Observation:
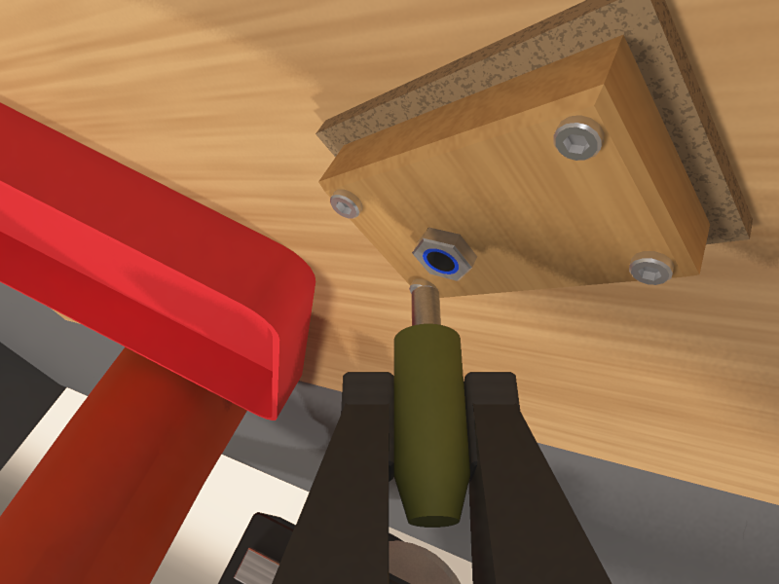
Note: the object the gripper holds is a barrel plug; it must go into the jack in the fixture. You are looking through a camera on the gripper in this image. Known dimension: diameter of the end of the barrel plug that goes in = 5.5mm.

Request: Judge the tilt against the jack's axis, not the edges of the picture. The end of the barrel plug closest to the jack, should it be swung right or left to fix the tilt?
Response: It should be swung right.
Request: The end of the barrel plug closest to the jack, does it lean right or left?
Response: It leans left.
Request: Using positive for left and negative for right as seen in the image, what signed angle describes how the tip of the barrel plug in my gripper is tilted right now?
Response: 23°
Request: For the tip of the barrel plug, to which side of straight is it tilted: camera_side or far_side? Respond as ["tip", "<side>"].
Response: ["tip", "far_side"]
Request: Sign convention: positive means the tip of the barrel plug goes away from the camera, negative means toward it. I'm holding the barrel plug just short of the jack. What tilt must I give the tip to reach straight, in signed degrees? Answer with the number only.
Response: -7
